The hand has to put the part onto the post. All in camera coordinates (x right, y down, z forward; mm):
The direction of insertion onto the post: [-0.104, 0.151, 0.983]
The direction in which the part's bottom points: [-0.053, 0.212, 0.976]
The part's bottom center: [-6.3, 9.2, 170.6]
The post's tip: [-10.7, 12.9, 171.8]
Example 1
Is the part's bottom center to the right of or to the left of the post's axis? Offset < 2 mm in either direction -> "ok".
right

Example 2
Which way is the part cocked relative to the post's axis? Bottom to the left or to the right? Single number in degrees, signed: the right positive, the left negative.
2.9

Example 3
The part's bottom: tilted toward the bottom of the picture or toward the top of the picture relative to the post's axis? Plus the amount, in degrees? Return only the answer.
3.5 deg down

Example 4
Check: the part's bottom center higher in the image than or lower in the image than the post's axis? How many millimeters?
3.5 mm higher
